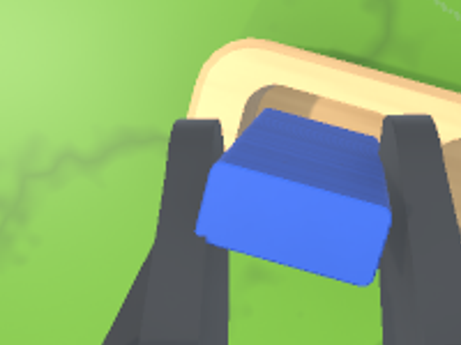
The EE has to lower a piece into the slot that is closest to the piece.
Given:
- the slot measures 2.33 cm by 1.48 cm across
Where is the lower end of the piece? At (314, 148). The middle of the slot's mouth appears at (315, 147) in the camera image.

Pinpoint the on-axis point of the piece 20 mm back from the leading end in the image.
(305, 180)
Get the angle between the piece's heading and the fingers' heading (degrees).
46°
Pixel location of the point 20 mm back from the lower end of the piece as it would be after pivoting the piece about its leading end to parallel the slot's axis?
(301, 164)
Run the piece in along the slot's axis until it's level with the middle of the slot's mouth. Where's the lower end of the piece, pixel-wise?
(321, 141)
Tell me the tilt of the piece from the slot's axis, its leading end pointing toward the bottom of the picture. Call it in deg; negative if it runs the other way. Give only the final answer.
-5
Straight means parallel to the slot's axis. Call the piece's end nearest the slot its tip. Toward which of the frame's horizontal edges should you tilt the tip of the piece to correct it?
Toward the bottom edge
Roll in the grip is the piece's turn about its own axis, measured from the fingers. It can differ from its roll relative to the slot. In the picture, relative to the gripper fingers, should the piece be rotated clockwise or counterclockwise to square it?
It should be rotated counterclockwise.
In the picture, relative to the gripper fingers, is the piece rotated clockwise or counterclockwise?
It's rotated clockwise.
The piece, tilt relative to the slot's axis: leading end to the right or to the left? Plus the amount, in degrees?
Left, 1°
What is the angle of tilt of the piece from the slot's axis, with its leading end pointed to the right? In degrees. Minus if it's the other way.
-1
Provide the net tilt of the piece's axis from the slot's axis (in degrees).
5°
